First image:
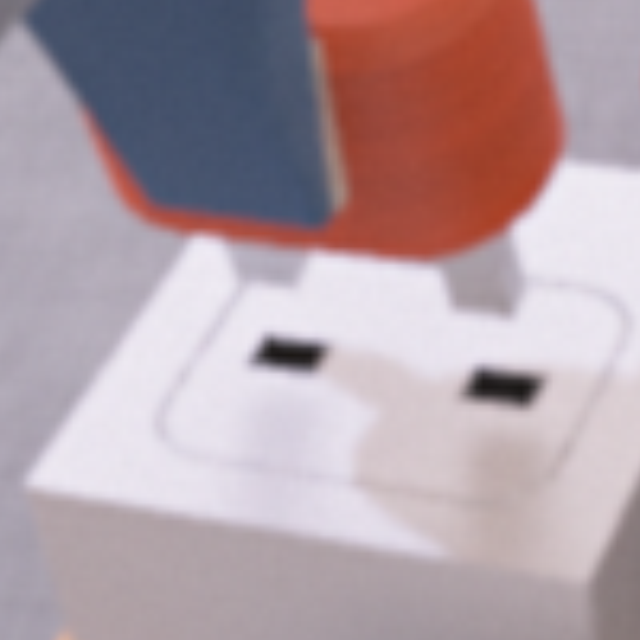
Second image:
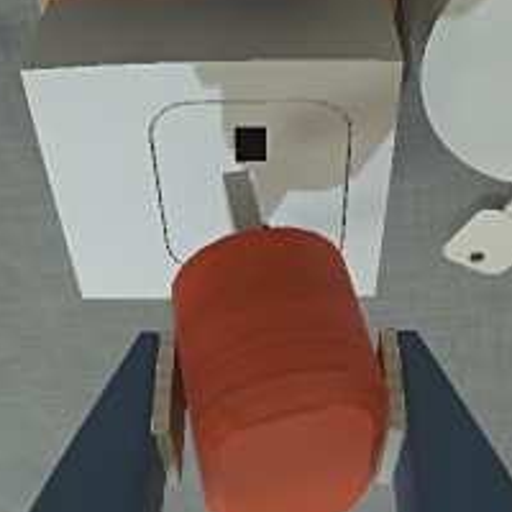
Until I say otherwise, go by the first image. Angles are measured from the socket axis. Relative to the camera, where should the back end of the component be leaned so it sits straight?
Away from the camera
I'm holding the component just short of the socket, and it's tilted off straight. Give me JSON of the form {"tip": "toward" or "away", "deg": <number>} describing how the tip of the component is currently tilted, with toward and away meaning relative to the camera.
{"tip": "away", "deg": 10}
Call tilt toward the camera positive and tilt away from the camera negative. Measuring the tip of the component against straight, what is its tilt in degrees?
-10°
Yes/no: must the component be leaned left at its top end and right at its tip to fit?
no
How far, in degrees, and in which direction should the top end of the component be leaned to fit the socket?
6° to the right
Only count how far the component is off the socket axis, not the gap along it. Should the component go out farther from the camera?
No
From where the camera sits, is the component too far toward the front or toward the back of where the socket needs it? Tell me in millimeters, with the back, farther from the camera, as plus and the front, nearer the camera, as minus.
+2.5 mm
